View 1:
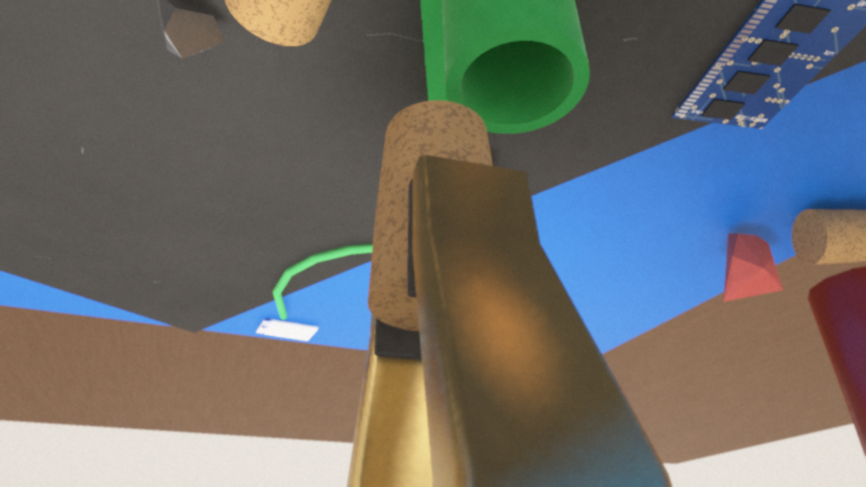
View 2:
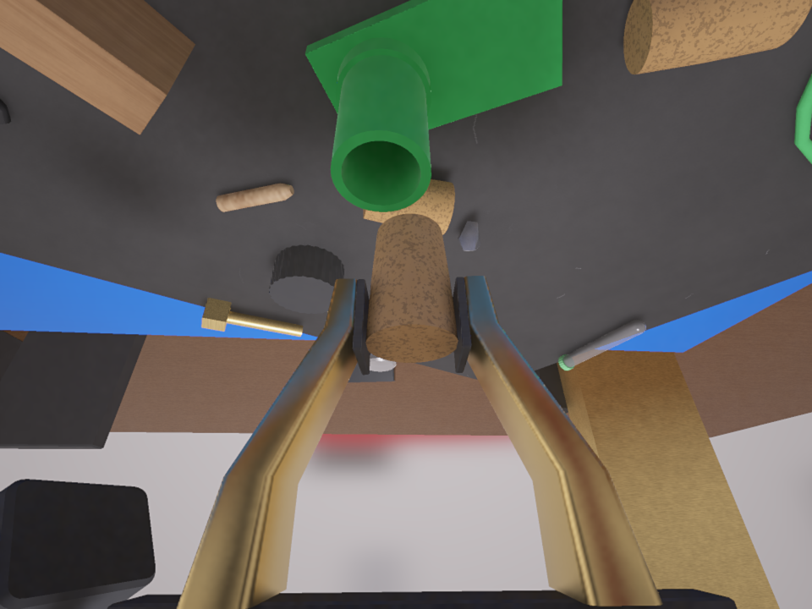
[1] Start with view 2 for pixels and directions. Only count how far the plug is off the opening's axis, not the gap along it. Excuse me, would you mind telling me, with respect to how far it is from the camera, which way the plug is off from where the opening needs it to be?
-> Too far from the camera
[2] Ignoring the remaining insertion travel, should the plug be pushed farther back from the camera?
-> No.
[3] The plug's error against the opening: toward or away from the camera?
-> Away
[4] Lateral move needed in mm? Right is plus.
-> -9.8 mm
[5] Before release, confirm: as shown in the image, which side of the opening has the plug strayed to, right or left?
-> Right
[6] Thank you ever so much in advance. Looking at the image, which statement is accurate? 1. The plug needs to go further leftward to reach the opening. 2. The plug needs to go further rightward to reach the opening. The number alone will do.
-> 1
